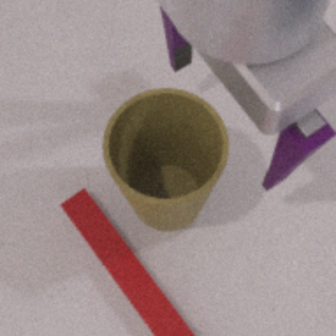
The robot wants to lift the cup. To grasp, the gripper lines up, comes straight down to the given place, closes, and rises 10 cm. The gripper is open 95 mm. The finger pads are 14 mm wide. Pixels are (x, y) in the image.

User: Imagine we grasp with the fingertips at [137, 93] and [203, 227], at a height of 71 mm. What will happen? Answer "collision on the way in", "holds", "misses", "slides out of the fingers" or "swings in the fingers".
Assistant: holds
